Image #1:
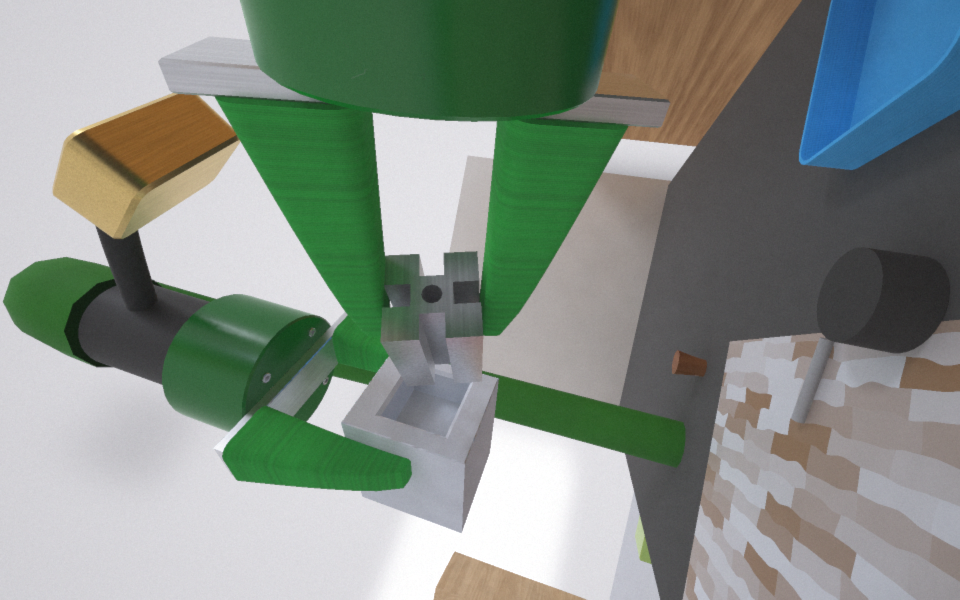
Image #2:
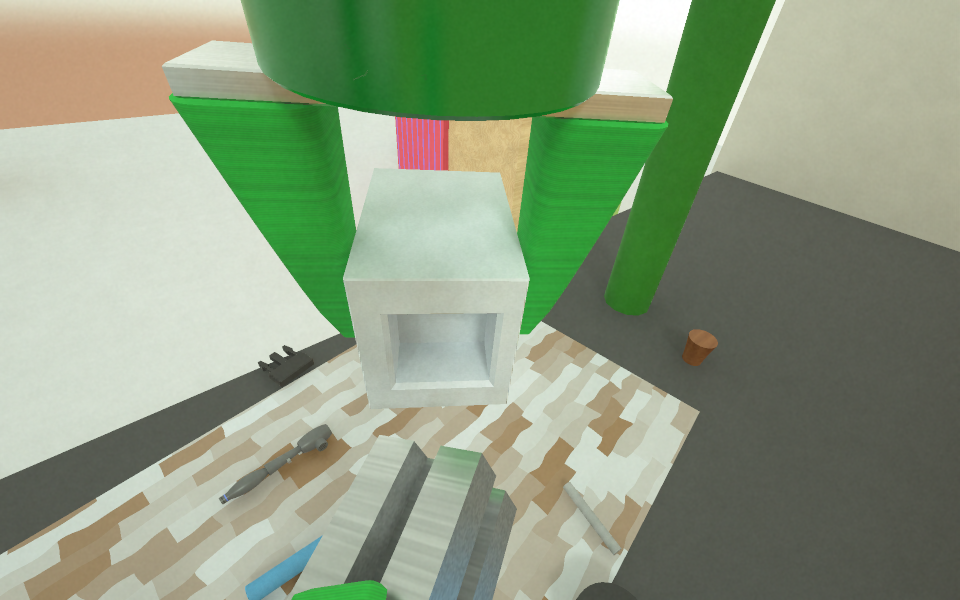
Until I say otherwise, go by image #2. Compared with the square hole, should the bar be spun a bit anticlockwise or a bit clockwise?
clockwise
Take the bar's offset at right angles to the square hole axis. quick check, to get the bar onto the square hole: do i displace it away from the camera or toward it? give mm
toward the camera, 8.4 mm
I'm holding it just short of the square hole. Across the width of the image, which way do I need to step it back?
To the left.
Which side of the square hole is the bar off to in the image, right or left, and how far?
Right, 1.2 mm
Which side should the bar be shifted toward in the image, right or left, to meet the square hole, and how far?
Left, 1.2 mm
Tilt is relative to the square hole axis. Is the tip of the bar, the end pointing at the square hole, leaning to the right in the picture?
Yes
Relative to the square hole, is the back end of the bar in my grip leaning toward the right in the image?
No
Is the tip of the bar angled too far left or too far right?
Too far right
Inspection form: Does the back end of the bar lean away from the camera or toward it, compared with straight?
The back end leans 5.7° away from the camera.
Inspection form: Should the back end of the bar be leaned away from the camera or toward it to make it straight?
The back end should be leaned 5.7° toward the camera.
